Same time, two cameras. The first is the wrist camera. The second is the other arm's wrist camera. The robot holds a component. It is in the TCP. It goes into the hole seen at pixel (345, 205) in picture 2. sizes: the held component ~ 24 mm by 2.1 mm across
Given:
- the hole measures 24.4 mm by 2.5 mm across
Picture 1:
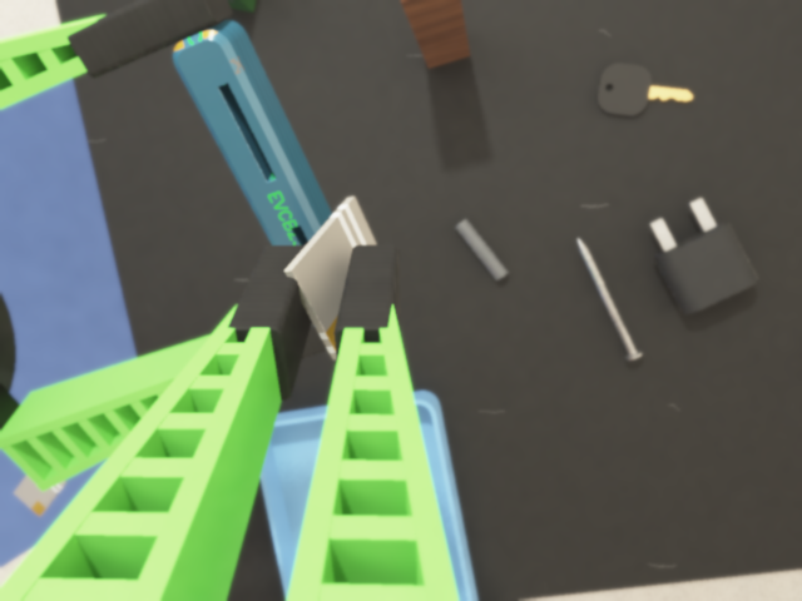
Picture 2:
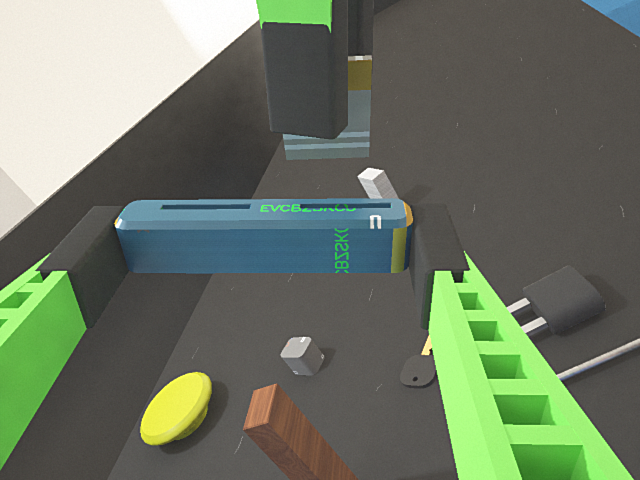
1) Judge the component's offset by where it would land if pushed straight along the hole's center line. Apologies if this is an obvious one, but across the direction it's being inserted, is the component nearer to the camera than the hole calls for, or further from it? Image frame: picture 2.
further
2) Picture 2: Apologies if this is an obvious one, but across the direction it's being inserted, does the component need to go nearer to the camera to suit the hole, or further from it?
nearer
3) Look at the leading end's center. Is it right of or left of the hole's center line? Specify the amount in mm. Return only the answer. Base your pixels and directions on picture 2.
5 mm left
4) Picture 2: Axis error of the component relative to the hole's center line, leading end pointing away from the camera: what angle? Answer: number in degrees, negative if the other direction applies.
+19
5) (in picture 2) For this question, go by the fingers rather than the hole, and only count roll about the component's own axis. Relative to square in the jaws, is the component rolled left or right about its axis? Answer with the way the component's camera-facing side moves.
right
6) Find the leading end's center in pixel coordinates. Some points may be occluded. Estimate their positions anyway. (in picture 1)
[370, 239]
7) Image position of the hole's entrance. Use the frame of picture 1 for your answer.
[315, 266]
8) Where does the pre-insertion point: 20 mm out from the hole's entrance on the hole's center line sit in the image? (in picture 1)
[303, 307]
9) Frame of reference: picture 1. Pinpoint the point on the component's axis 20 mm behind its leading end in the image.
[337, 285]
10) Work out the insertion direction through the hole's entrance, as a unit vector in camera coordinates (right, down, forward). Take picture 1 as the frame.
[0.03, -0.54, 0.84]
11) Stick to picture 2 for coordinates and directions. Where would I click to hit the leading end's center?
[327, 156]
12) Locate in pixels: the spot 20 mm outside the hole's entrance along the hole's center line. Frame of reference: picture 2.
[345, 135]
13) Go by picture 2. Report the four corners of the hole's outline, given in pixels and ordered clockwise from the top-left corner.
[300, 203], [390, 203], [391, 207], [299, 208]
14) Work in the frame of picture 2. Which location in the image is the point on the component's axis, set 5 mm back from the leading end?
[326, 143]
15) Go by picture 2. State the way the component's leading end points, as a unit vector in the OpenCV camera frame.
[0.05, 0.60, 0.80]
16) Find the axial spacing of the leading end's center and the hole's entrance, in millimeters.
6
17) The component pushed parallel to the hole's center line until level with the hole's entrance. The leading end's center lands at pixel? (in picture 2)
[328, 174]
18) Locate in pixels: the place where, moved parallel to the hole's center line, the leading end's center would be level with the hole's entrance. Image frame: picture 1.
[372, 228]
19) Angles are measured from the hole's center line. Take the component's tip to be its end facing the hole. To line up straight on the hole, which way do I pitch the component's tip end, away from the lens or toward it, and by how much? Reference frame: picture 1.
Away from the lens, 11°
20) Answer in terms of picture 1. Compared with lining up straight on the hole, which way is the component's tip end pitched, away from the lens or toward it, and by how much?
Toward the lens, 11°
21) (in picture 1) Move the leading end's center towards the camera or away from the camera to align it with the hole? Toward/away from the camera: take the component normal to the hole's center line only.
away
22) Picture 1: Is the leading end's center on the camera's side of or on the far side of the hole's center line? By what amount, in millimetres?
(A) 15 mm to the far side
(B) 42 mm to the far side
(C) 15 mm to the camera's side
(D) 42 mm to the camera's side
C
